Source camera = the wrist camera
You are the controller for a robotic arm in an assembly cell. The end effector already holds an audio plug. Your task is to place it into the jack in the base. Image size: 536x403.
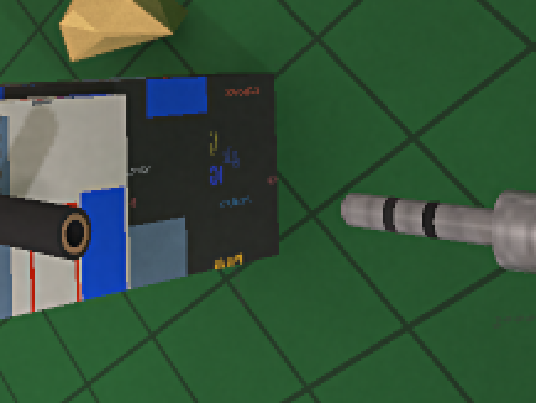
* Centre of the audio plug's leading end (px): (346, 208)
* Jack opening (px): (74, 233)
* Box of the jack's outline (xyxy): [65, 219, 83, 247]
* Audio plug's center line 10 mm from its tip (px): (458, 223)
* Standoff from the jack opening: 37.1 mm
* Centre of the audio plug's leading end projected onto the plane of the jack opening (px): (59, 172)
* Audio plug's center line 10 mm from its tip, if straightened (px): (458, 223)
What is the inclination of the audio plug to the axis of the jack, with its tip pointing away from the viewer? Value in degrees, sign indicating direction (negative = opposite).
0
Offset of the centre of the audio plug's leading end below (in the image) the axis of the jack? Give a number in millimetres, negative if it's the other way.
-7.9
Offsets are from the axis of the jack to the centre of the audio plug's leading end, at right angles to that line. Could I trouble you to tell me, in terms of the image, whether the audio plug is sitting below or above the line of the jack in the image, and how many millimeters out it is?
Above, 7.9 mm
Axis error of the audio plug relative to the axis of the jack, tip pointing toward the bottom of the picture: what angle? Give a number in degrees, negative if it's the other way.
0
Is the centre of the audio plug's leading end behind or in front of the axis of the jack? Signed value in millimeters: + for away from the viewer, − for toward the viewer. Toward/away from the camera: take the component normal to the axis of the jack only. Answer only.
-4.4
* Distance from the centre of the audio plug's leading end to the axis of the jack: 9.1 mm
